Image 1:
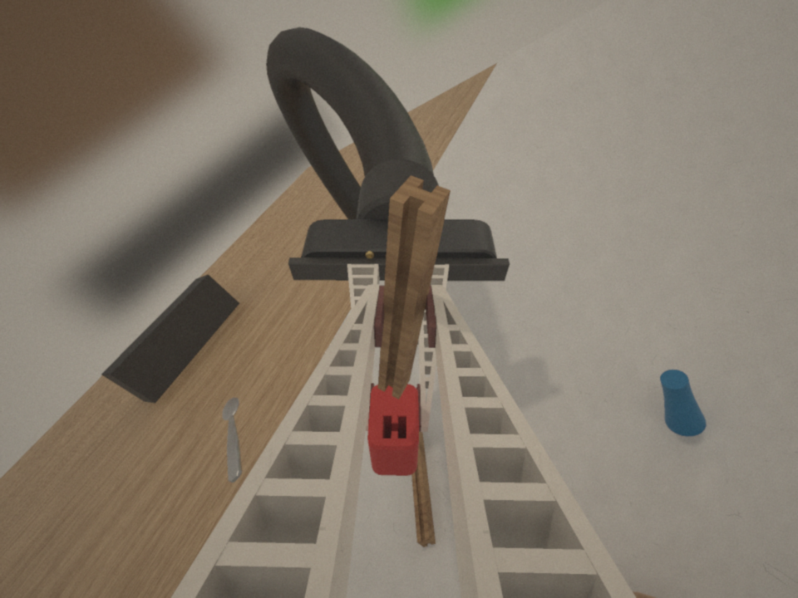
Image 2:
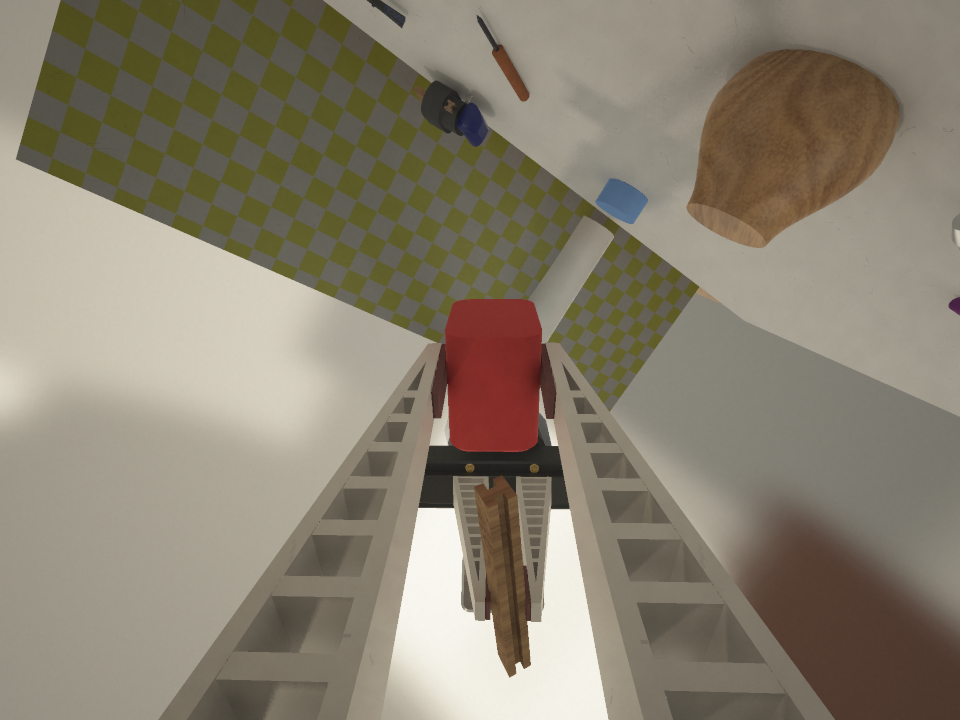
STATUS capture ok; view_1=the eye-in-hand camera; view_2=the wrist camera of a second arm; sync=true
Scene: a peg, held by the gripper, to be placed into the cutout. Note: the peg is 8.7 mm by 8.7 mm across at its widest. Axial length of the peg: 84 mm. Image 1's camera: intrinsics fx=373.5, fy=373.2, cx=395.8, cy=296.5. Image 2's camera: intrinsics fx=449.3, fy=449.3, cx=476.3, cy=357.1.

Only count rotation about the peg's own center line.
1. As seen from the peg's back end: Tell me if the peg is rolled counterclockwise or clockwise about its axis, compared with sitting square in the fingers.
clockwise

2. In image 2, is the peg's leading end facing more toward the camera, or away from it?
toward
